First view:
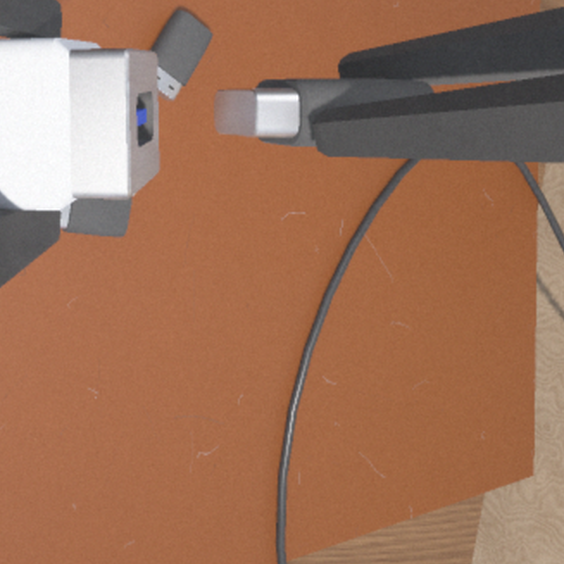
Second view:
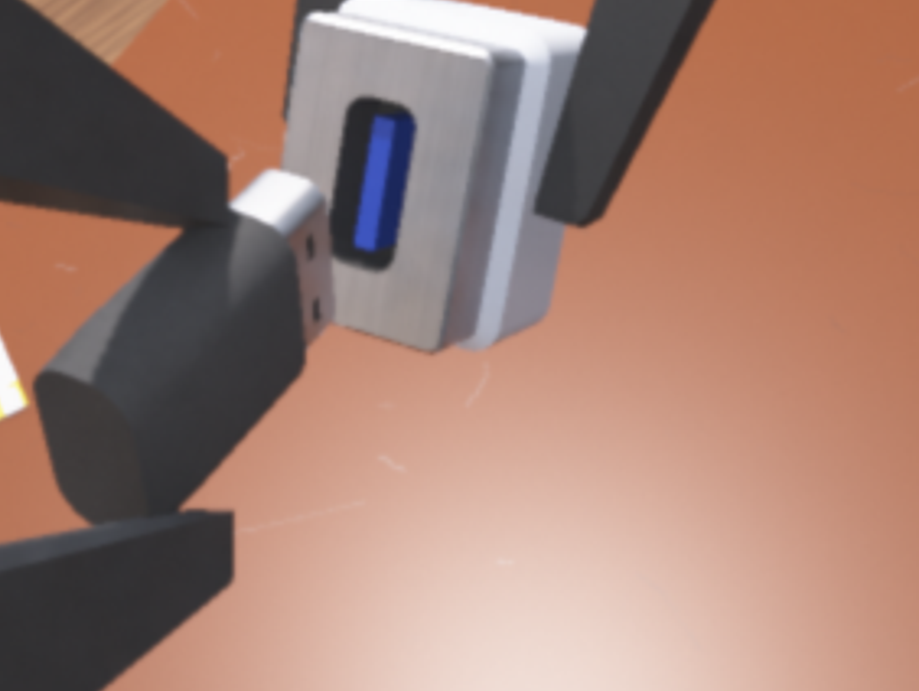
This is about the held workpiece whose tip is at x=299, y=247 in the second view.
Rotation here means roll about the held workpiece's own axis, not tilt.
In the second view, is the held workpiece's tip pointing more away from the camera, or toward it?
away
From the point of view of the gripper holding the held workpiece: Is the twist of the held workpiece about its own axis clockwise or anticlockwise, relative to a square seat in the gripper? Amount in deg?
clockwise, 24 deg
